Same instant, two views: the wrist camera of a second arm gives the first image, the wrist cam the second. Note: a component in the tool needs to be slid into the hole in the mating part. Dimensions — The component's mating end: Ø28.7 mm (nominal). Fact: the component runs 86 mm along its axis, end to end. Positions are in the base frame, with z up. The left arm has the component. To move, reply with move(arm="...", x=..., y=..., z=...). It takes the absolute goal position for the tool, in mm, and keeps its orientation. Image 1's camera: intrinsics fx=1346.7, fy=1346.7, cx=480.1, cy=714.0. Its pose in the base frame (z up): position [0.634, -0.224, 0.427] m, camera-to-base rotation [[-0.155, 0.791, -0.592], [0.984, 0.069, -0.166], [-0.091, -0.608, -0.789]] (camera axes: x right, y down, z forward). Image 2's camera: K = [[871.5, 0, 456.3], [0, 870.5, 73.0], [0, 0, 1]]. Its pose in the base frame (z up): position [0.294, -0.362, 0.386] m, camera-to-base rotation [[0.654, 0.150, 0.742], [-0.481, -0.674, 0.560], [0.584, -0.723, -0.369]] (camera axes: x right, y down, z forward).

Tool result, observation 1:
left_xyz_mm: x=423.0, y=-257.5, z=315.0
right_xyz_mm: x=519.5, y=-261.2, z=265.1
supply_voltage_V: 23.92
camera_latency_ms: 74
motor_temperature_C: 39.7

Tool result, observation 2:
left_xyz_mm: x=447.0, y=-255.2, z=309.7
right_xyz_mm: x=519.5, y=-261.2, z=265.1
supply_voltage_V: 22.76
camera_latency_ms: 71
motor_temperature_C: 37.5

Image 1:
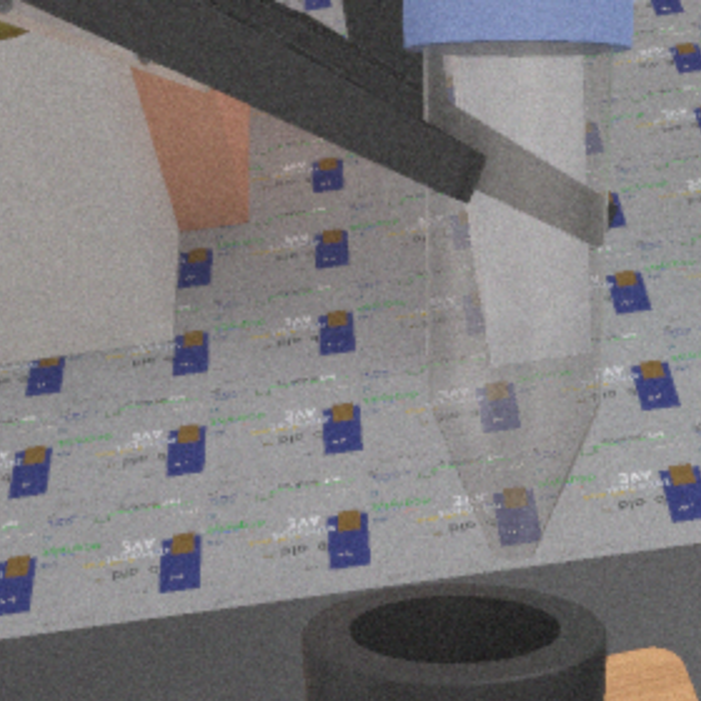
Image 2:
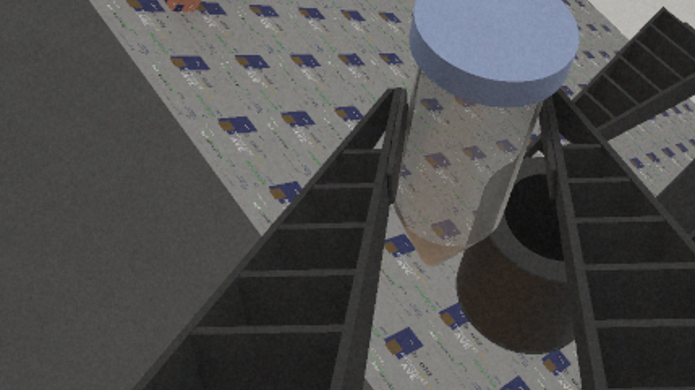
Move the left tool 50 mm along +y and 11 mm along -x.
move(arm="left", x=436.0, y=-205.2, z=309.7)
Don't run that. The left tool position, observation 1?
x=423.0, y=-257.5, z=315.0
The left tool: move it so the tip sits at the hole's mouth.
move(arm="left", x=481.8, y=-257.4, z=329.9)
